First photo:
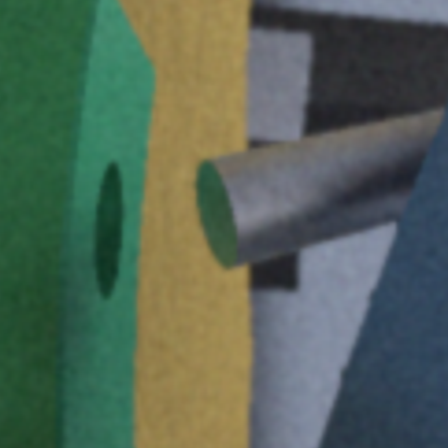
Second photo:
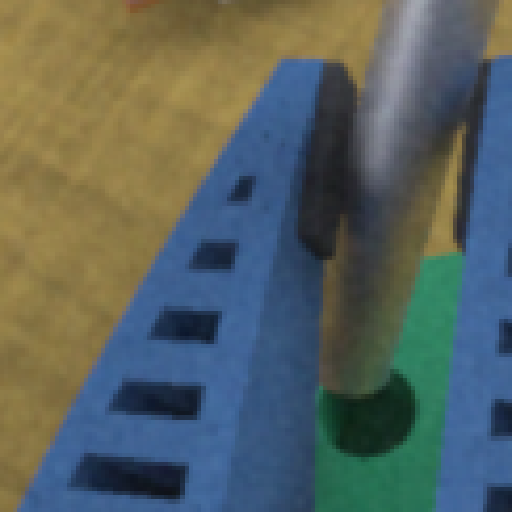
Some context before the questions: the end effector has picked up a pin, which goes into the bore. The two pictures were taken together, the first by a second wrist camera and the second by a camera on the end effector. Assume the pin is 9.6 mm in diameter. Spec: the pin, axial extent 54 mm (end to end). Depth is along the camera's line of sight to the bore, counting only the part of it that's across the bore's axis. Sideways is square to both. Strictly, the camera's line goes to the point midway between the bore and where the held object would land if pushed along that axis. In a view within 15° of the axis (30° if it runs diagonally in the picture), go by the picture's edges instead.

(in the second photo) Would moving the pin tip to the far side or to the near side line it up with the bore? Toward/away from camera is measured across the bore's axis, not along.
near side
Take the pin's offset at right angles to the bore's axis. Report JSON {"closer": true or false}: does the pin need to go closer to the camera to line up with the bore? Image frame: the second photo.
{"closer": true}
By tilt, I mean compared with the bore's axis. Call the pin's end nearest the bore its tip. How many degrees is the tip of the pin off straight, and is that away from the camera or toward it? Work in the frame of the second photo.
12°, toward the camera
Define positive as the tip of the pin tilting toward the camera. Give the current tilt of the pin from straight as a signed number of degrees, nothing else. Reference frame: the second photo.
12
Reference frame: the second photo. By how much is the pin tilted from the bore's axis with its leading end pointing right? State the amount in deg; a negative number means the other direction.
-28
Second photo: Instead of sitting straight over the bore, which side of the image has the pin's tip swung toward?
Left
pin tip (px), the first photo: [215, 215]
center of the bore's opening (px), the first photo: [109, 230]
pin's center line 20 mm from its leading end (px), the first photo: [404, 168]
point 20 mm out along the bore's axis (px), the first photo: [331, 245]
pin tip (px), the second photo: [346, 362]
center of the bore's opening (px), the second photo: [366, 409]
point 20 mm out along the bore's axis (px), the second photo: [329, 340]
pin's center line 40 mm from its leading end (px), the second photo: [431, 38]
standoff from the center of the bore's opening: 10 mm
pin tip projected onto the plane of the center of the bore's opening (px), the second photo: [363, 394]
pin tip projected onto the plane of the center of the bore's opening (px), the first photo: [111, 207]
